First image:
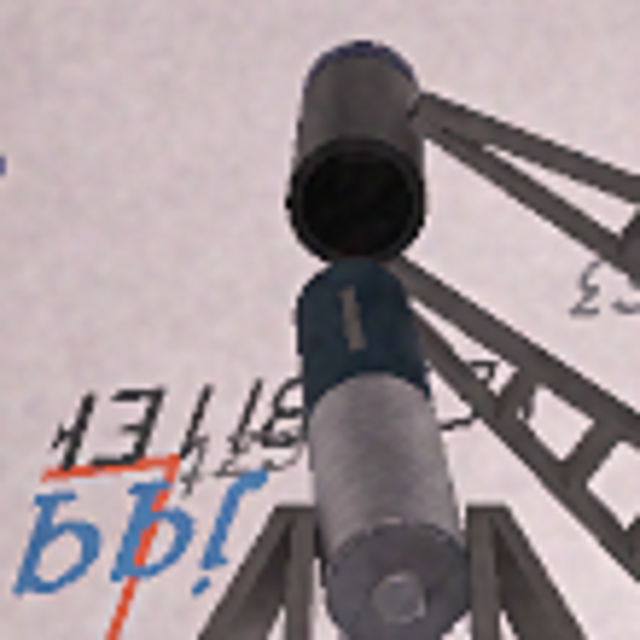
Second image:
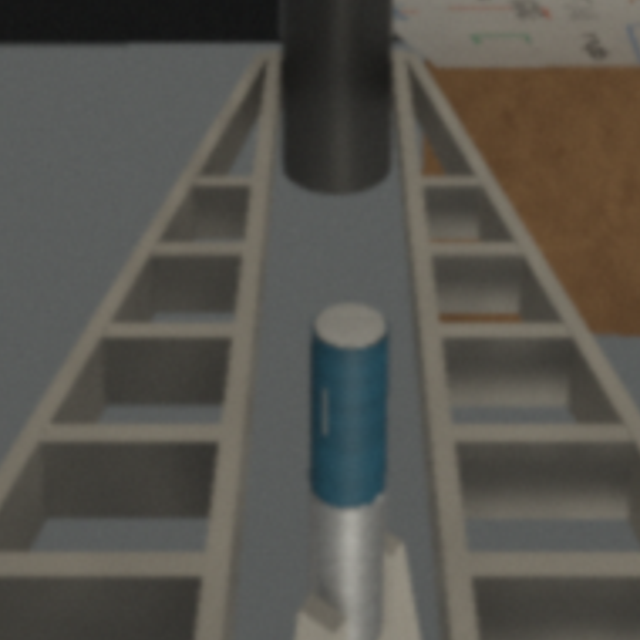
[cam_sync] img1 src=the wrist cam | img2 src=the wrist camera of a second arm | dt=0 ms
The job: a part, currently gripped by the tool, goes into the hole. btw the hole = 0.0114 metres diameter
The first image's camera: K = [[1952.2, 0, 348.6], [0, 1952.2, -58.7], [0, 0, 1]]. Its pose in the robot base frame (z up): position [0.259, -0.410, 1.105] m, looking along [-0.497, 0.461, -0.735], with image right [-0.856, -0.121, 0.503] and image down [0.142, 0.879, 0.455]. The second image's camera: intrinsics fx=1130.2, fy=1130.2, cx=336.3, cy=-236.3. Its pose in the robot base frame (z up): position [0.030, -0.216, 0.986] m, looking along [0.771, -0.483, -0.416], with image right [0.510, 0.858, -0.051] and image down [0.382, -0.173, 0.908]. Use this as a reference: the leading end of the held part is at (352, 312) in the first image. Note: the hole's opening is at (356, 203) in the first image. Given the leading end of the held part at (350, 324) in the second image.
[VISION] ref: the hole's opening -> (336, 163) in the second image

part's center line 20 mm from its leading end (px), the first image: (370, 419)
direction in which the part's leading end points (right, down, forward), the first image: [-0.07, -0.25, 0.97]
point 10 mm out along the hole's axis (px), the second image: (336, 232)
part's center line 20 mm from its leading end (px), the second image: (347, 463)
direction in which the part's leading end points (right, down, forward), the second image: [0.02, -0.99, -0.11]
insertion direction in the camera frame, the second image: [0.00, -0.98, -0.21]
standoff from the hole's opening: 2.30 cm
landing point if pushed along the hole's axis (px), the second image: (350, 168)
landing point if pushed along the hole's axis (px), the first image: (356, 223)
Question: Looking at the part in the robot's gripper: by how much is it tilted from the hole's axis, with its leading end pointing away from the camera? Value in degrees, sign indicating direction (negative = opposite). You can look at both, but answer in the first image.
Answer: -2.2
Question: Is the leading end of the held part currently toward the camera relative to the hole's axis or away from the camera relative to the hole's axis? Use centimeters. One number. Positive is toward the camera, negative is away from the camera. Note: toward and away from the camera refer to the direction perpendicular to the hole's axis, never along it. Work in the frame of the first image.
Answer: -0.22
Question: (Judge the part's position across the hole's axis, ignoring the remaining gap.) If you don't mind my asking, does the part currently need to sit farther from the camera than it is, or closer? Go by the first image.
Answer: closer
